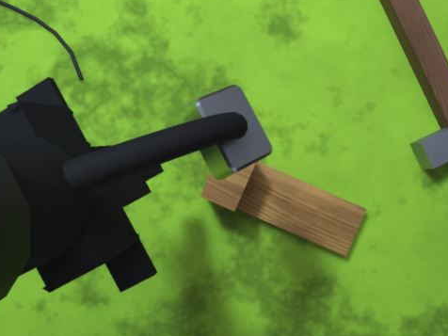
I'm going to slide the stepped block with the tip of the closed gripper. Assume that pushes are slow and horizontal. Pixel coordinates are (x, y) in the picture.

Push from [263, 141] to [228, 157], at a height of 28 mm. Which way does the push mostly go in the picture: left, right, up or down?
left

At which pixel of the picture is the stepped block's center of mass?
[261, 191]

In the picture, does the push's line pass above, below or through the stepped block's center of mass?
Above it

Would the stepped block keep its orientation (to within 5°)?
No.
